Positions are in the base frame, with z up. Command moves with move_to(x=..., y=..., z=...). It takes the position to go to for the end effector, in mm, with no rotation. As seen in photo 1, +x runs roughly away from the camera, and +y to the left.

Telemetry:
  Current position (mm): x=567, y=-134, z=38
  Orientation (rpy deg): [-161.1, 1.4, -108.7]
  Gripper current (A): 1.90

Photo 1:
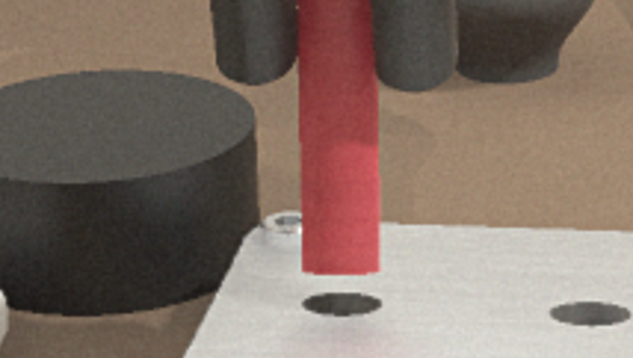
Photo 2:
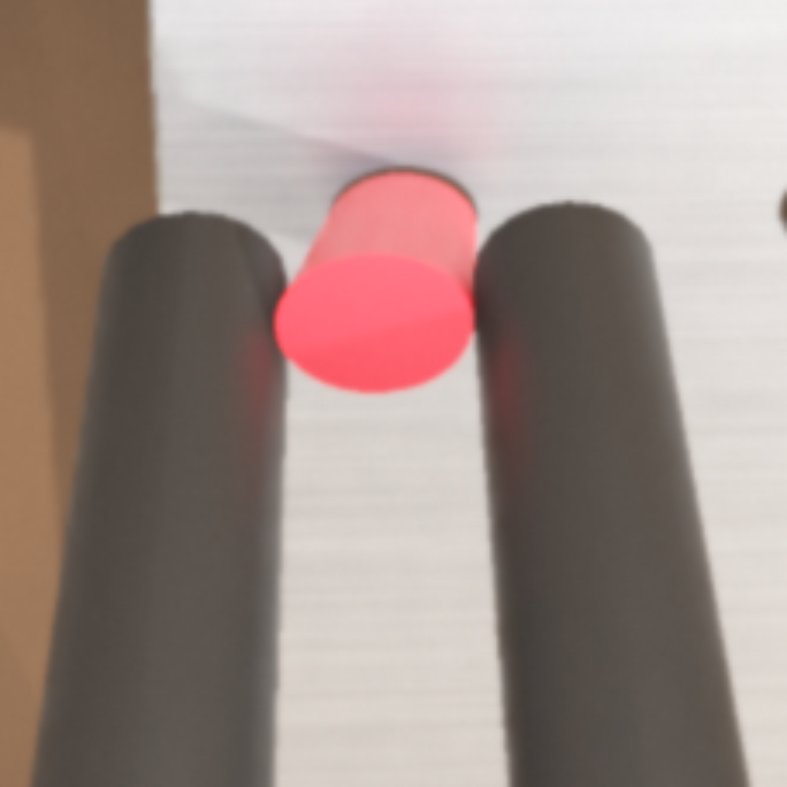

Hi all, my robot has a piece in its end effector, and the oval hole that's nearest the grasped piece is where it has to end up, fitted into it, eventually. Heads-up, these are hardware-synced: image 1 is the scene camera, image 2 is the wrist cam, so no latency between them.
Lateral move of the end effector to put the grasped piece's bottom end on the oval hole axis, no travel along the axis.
move_to(x=566, y=-134, z=38)
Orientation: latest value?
[-161.1, 1.4, -108.7]
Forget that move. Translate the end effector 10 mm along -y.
move_to(x=567, y=-144, z=38)
